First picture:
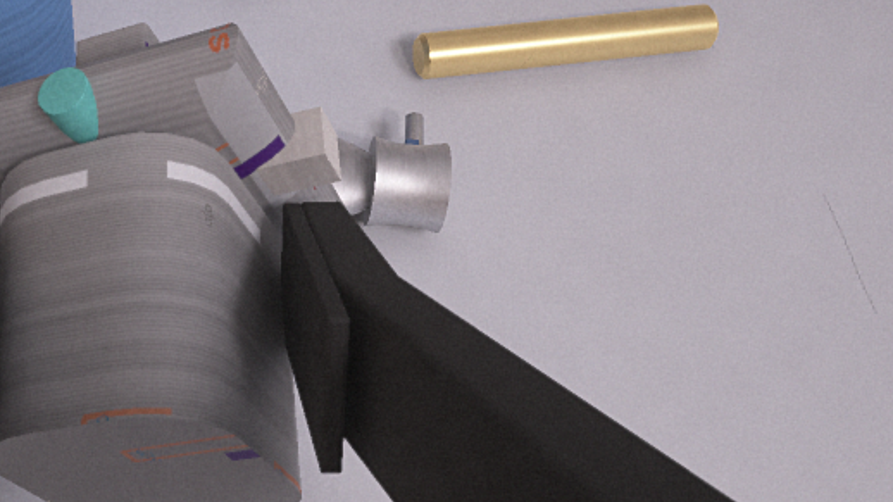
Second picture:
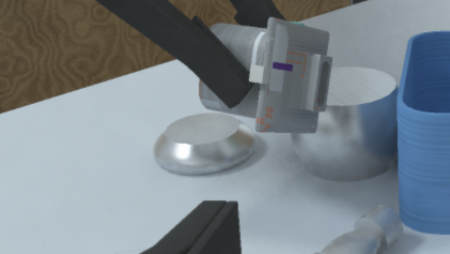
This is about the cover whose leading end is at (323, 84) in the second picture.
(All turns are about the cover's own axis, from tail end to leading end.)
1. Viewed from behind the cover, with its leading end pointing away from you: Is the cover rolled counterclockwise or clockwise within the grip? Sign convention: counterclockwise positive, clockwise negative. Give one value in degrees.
24

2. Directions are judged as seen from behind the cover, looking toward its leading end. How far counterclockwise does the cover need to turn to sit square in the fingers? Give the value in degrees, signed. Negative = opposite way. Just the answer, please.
-24

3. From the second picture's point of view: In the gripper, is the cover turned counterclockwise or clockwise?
clockwise

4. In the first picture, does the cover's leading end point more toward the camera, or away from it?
away
